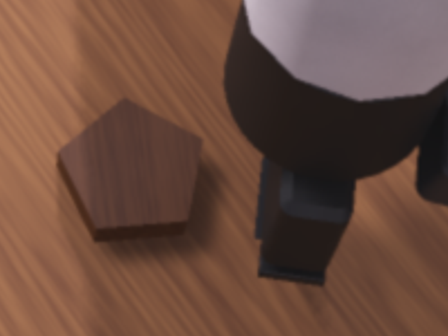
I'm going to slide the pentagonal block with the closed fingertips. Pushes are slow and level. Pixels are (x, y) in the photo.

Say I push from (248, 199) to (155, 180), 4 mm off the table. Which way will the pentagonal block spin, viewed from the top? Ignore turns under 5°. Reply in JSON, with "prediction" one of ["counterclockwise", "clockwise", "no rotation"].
{"prediction": "no rotation"}
